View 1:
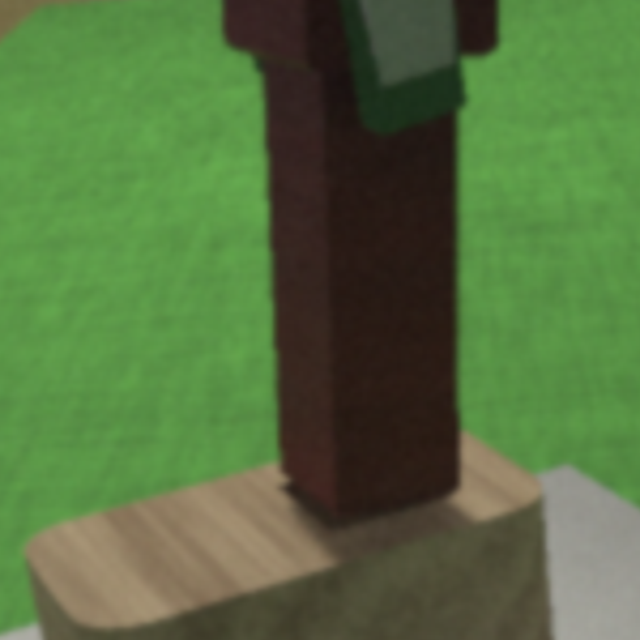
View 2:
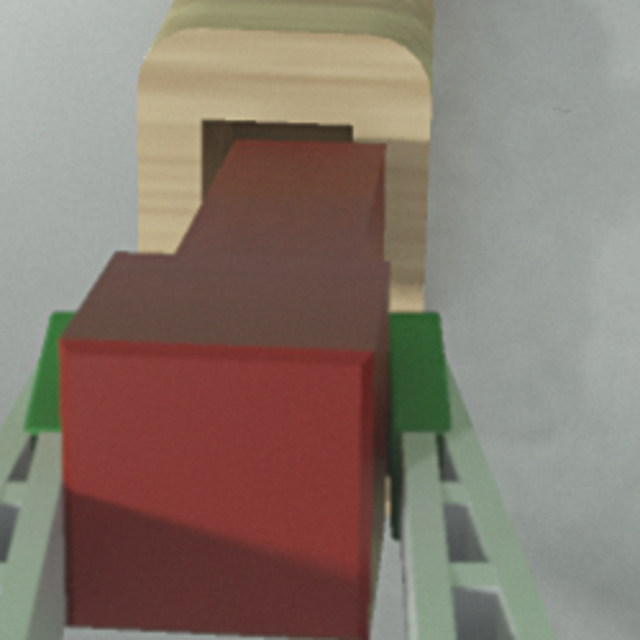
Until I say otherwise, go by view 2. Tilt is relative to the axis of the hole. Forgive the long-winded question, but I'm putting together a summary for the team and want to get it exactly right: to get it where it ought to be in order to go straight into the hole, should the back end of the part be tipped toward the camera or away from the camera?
Away
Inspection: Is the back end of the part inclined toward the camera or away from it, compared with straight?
The back end is inclined 6° toward the camera.
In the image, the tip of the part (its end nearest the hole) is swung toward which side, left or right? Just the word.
right
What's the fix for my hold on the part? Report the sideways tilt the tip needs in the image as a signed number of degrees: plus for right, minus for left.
-2°
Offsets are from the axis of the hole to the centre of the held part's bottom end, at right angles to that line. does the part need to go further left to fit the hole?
yes
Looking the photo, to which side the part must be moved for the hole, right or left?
Left
